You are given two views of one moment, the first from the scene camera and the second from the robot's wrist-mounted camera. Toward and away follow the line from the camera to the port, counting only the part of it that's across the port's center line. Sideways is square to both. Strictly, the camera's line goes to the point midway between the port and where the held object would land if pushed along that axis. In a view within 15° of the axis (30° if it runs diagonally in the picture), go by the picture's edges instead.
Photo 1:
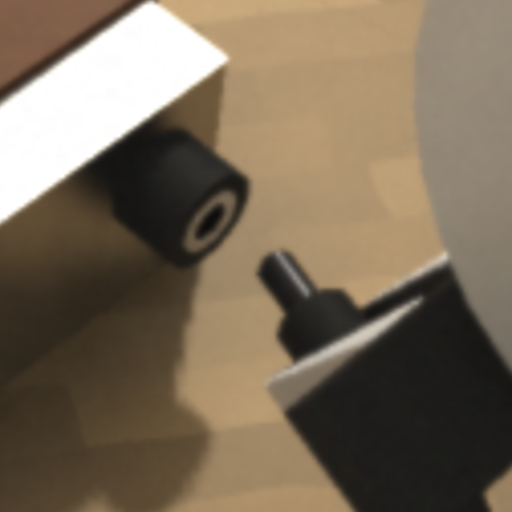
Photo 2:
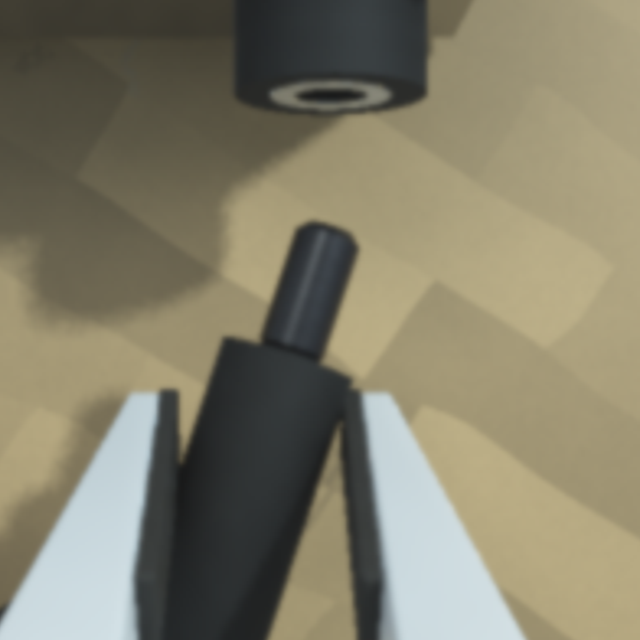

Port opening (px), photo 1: (210,221)
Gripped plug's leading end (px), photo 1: (271,261)
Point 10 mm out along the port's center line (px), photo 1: (264,264)
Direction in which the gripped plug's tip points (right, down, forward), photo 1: [-0.40, -0.59, 0.70]
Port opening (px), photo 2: (330,95)
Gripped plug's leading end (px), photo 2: (330,229)
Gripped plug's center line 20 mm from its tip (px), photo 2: (252,466)
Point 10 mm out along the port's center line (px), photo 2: (330,217)
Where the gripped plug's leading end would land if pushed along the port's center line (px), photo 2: (330,90)
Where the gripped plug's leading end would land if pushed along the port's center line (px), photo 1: (210,213)

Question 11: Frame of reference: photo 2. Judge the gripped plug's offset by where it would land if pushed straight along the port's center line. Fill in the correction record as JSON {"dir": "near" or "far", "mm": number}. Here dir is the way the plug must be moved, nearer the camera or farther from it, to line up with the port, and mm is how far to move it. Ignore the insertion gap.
{"dir": "far", "mm": 1.7}

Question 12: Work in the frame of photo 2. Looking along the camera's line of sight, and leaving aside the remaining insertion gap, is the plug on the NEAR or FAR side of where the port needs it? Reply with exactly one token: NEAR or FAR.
NEAR

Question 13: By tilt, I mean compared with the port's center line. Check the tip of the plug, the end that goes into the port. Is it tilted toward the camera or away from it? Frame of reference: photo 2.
Away from it

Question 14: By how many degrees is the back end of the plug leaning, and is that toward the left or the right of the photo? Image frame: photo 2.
18°, toward the left.

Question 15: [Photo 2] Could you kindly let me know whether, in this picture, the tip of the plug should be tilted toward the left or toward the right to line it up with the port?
The tip should be tilted toward the left.
